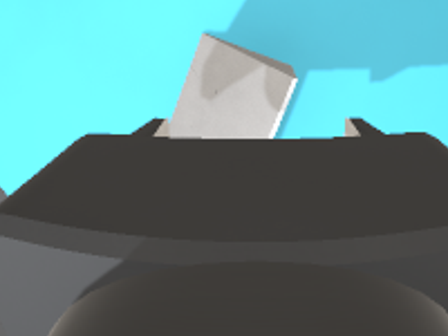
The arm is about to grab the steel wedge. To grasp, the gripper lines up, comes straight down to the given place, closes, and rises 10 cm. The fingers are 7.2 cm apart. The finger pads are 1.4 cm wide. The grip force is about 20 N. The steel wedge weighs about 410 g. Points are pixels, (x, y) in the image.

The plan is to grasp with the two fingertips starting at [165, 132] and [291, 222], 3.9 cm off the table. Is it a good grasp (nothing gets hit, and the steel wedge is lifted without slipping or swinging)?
No.
